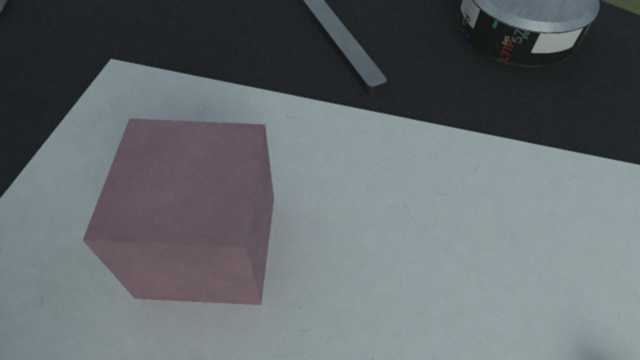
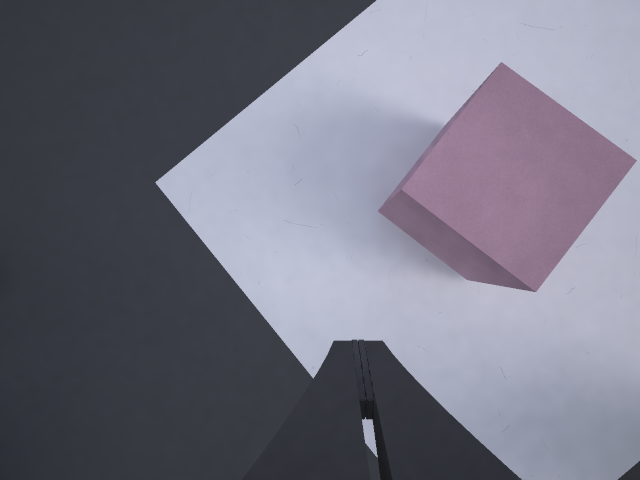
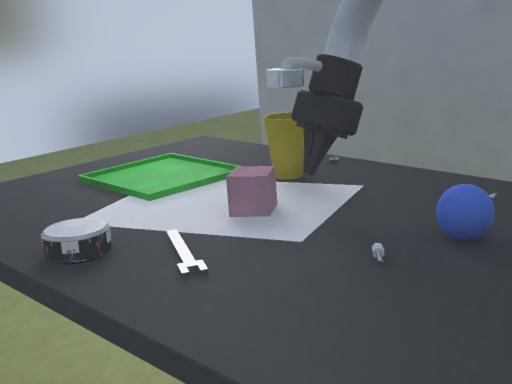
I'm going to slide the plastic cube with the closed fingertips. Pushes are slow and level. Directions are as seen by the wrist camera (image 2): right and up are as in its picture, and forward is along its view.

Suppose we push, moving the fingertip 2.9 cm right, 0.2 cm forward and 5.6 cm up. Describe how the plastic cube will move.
It slides, and turns clockwise by about 15° (seen from above).

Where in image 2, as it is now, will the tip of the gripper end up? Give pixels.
(436, 193)

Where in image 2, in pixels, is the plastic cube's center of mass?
(480, 190)

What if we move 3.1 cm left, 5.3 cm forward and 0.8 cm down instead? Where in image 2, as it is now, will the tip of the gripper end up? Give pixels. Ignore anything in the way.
(286, 331)

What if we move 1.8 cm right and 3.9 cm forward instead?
(385, 321)
